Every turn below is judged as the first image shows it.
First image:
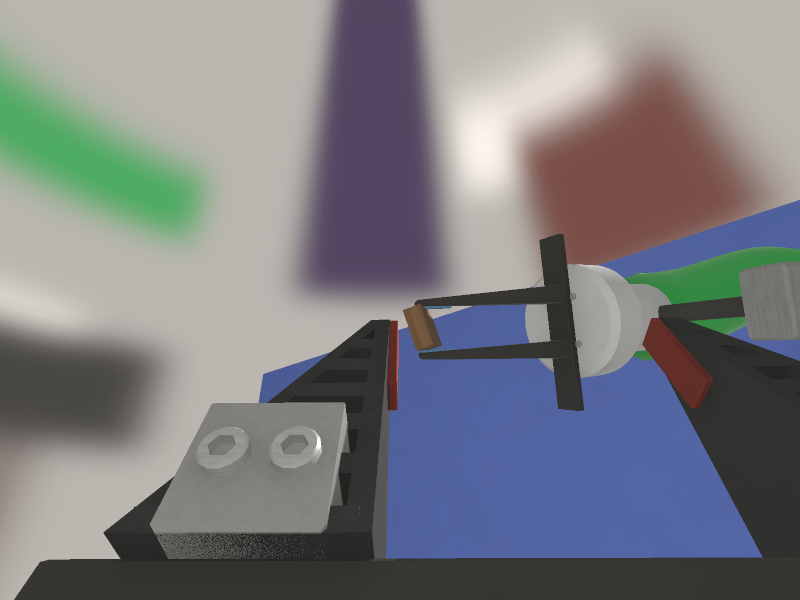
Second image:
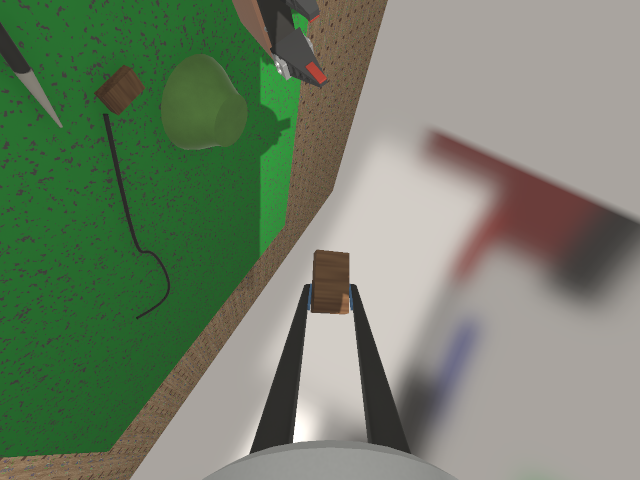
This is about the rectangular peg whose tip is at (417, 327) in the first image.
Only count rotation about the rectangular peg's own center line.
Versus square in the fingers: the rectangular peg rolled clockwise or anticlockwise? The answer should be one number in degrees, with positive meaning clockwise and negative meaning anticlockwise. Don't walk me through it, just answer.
-15
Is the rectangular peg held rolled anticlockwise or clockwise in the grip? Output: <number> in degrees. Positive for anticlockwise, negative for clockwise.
15
